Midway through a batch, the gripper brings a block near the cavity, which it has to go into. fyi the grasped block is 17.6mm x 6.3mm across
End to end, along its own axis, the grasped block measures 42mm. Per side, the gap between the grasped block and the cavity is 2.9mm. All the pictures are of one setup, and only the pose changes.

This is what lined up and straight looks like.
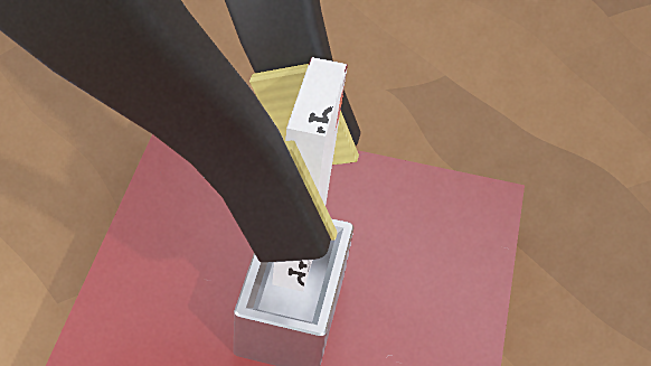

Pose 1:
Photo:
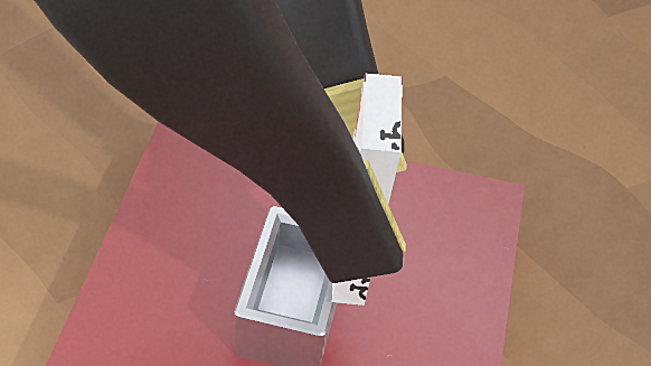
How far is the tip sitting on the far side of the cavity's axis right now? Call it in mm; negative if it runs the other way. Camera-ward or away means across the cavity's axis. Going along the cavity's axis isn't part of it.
-0.8
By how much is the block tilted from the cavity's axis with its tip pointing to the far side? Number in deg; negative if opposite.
0
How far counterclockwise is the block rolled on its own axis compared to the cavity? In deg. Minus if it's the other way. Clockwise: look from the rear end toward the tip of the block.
9

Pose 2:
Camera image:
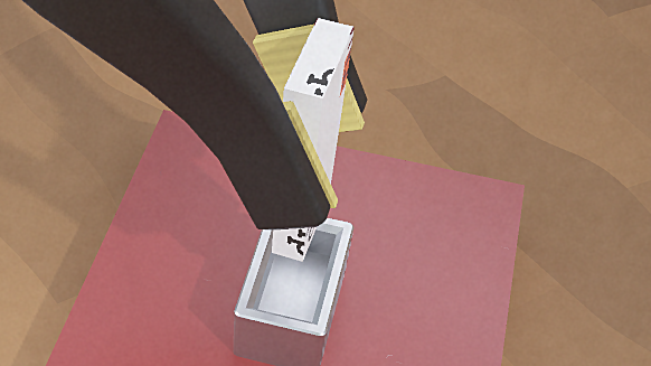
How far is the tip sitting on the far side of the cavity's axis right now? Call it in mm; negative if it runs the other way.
2.7
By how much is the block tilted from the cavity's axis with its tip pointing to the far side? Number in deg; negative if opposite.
1
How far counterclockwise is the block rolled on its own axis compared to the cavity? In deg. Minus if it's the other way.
-4

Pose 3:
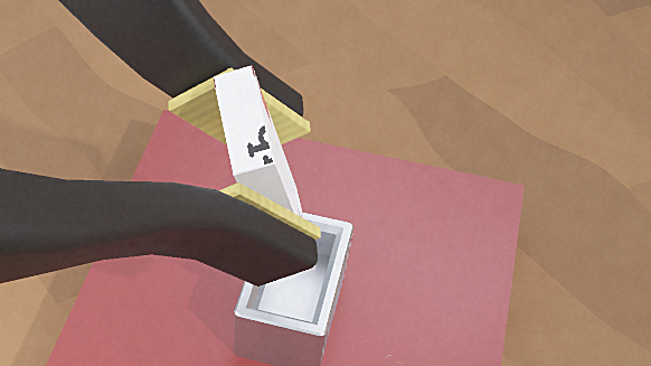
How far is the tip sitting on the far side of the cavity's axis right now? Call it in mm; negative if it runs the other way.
-2.3
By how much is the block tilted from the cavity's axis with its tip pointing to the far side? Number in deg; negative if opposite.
17
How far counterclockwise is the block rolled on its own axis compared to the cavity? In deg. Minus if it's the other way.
25

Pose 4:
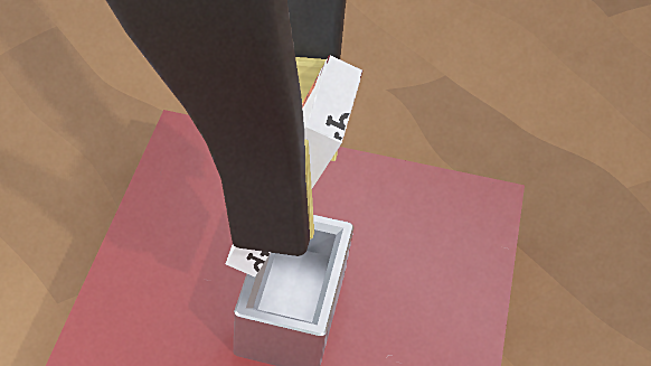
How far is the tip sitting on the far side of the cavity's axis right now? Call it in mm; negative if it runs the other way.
1.4
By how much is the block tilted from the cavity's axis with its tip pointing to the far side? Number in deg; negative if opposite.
3
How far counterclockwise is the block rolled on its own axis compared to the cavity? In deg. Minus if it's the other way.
0

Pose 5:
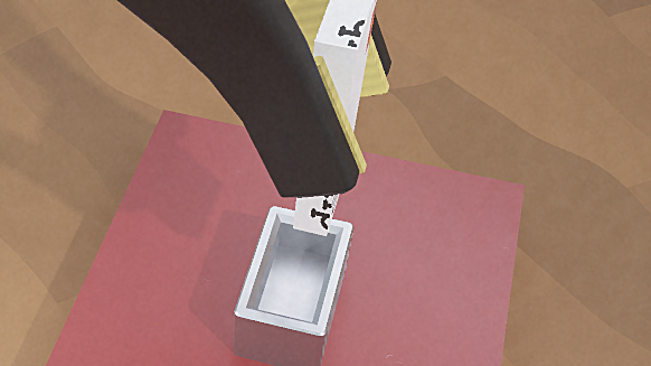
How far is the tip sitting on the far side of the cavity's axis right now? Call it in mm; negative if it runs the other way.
1.0
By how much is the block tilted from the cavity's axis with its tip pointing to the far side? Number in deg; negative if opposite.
0
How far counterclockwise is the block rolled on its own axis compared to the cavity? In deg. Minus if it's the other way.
-1

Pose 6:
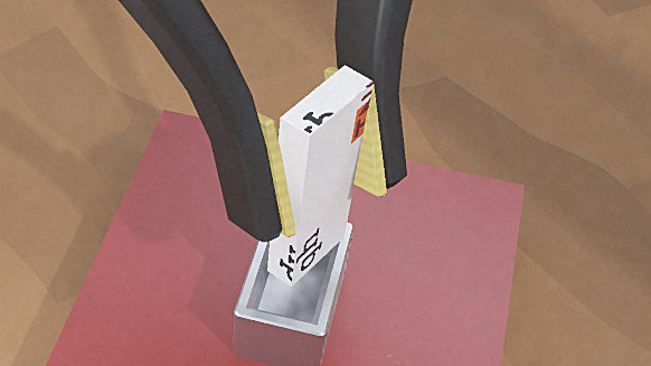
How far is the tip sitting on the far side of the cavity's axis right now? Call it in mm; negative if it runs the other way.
3.5
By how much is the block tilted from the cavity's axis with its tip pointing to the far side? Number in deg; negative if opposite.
0
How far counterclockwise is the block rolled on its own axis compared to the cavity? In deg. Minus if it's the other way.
-26
